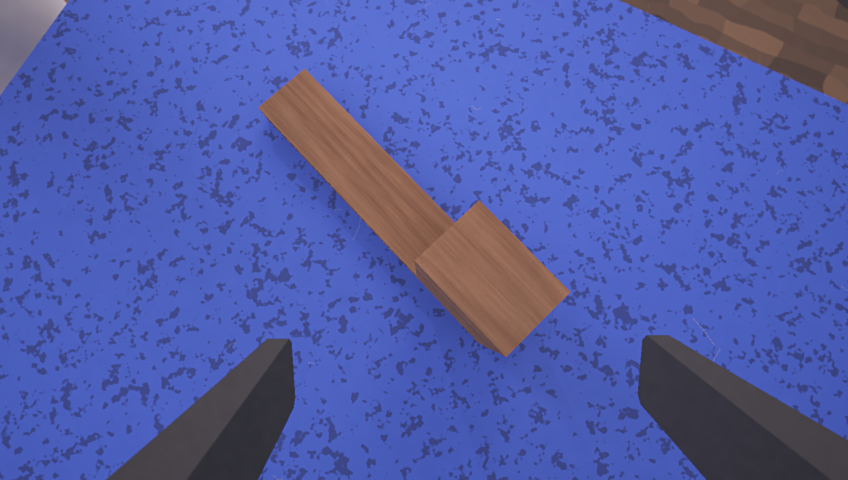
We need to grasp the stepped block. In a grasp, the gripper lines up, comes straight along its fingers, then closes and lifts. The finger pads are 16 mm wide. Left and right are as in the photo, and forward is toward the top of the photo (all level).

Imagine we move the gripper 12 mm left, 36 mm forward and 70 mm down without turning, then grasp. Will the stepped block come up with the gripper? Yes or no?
No

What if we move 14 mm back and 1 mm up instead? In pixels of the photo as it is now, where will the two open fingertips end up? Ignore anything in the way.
(289, 439) and (646, 436)

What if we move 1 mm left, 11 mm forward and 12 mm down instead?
(306, 320) and (611, 318)

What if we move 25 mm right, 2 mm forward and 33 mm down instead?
(408, 350) and (669, 348)
